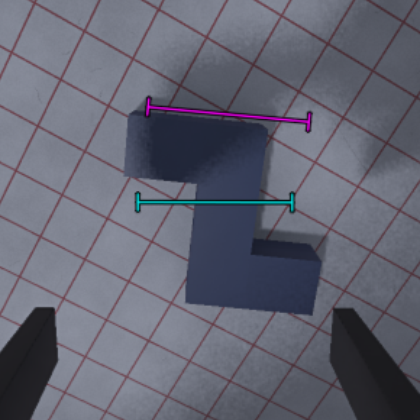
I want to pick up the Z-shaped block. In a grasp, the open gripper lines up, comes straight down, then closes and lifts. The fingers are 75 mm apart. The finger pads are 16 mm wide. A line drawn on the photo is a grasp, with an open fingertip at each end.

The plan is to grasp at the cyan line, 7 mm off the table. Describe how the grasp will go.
It's held firmly, and lifts cleanly.
